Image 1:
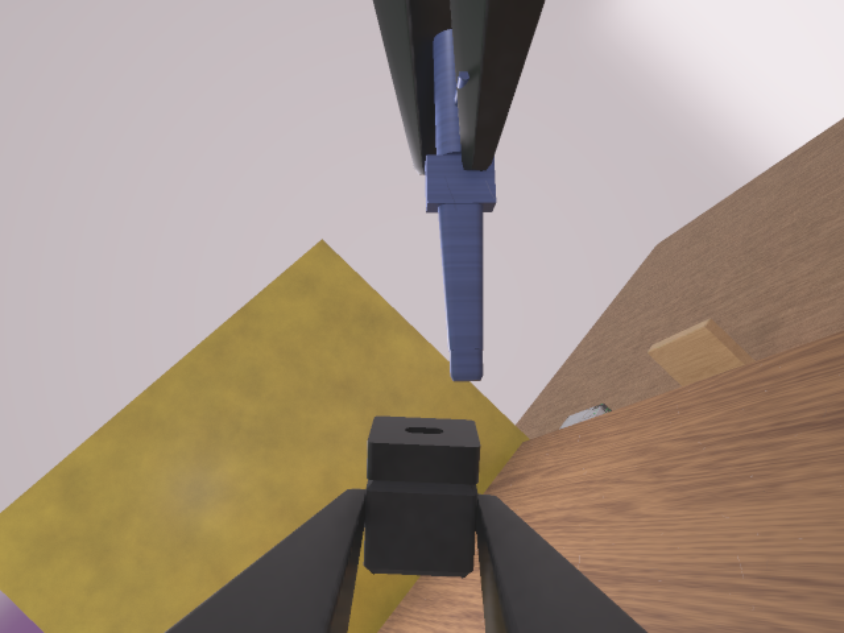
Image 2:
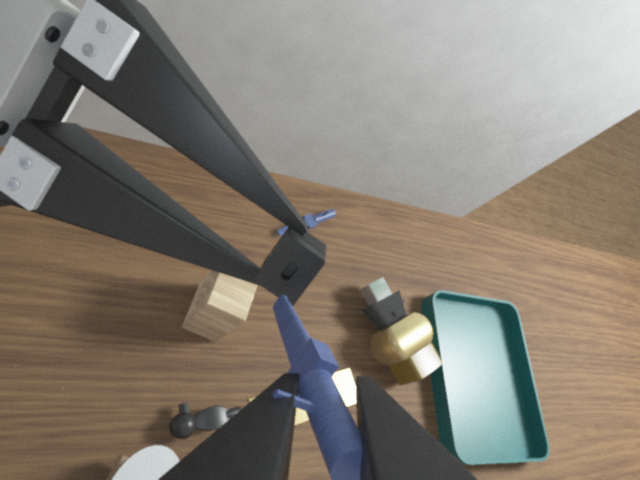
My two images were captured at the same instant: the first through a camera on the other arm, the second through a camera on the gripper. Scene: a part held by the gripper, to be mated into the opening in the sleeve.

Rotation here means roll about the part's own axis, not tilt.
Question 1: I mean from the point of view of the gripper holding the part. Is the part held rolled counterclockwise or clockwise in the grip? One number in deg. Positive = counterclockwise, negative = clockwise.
-31
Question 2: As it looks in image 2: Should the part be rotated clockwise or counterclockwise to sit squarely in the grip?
Counterclockwise
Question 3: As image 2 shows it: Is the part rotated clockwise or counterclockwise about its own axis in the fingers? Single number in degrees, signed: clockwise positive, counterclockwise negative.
31
